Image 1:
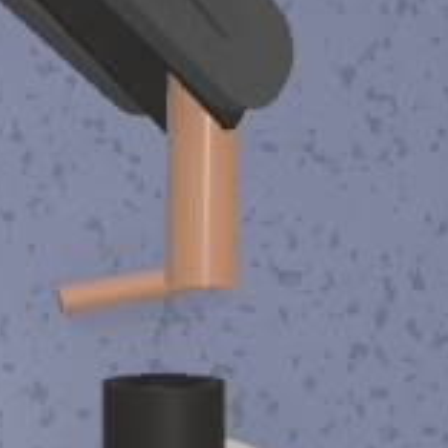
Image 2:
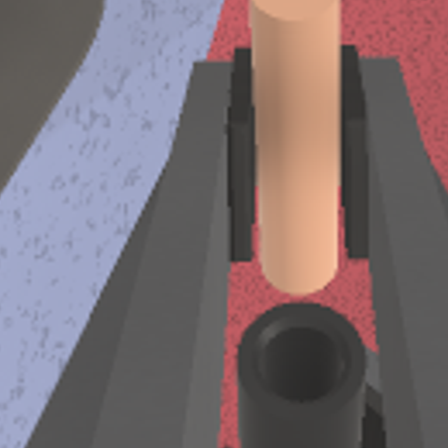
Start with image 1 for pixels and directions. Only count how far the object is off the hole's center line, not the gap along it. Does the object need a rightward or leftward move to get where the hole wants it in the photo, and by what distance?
Leftward, 3 mm

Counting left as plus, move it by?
3 mm

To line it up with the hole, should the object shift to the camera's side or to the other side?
the camera's side

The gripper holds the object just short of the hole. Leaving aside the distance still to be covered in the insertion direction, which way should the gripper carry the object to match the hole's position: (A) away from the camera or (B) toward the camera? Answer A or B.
B

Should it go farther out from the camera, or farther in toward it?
Farther in toward the camera, 3 mm.

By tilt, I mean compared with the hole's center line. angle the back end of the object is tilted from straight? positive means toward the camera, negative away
-2°
